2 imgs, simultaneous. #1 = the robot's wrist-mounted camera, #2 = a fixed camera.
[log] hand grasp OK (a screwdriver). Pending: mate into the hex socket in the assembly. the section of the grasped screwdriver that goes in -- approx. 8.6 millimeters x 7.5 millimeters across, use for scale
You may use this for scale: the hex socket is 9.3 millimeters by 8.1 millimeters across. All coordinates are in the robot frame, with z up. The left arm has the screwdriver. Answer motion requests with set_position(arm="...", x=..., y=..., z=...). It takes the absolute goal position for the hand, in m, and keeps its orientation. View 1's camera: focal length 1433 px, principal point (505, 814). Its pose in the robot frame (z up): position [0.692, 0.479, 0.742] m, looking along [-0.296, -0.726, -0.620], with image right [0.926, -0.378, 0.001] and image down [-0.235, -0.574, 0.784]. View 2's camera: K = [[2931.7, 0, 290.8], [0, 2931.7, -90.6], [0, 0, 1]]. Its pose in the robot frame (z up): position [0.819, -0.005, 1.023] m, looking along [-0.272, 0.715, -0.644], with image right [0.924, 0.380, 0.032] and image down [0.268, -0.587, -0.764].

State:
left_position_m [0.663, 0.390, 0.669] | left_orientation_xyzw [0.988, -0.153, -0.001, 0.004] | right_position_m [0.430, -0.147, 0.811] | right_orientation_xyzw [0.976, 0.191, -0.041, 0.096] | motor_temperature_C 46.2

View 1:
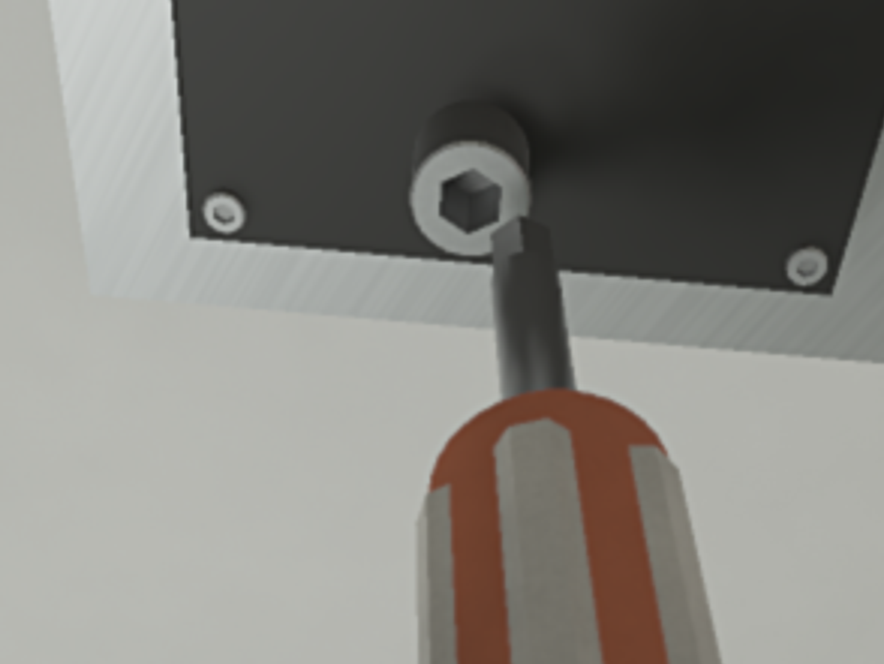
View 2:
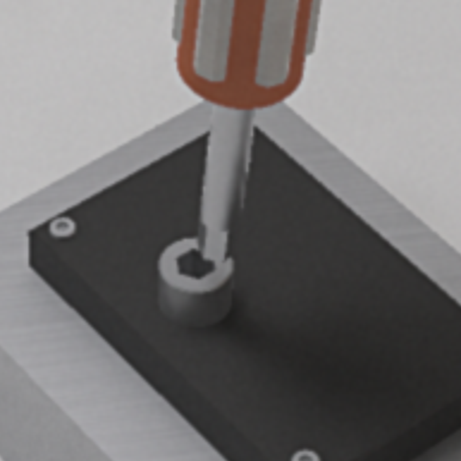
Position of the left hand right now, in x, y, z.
[0.663, 0.390, 0.669]
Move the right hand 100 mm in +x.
set_position(arm="right", x=0.530, y=-0.147, z=0.811)
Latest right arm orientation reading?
[0.976, 0.191, -0.041, 0.096]
